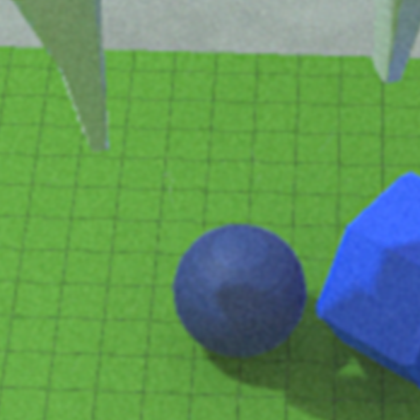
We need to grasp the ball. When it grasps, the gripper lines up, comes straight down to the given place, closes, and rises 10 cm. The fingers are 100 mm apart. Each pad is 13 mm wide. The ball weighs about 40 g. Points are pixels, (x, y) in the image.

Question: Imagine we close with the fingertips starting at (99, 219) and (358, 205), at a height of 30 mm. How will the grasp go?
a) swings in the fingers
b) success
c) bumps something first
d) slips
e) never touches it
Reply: e
